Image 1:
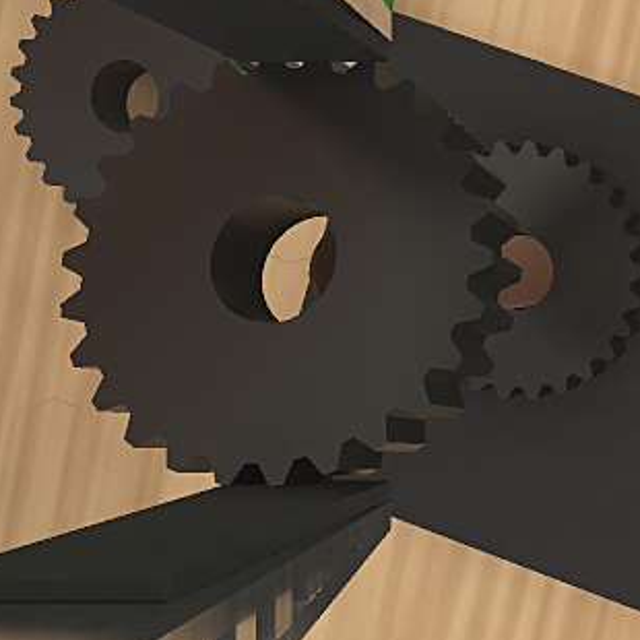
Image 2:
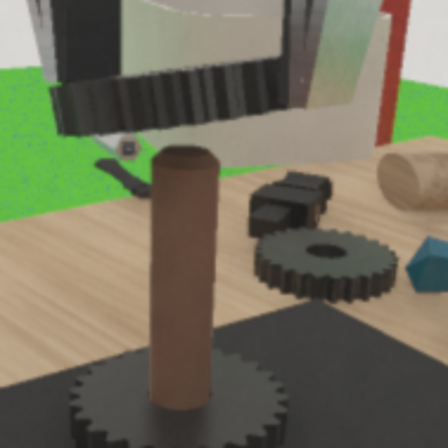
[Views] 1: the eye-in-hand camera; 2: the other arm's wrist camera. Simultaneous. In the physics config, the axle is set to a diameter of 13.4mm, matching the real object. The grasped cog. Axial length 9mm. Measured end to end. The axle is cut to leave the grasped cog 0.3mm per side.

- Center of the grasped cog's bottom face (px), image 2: (186, 116)
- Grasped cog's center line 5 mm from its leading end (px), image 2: (182, 89)
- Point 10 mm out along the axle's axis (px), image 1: (299, 276)
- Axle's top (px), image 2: (185, 150)
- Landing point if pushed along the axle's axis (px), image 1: (350, 274)
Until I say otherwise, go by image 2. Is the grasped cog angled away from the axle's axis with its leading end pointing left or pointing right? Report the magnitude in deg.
10° right
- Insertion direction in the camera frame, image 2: [-0.05, 0.88, 0.48]
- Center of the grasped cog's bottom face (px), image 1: (320, 274)
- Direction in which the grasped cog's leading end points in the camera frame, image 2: [0.12, 0.93, 0.36]
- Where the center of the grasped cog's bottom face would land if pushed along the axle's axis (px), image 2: (185, 150)
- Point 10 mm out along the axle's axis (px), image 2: (187, 96)
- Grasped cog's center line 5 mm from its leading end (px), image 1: (293, 265)
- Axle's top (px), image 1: (350, 275)
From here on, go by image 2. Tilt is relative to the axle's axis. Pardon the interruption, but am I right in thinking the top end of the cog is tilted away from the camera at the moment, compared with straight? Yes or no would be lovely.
Yes
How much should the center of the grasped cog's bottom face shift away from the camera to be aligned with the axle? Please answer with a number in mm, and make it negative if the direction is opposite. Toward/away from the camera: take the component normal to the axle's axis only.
-0.1
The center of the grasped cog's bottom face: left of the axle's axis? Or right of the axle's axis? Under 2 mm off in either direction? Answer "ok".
ok
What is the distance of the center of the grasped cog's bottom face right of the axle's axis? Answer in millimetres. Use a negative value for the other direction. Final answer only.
-0.1
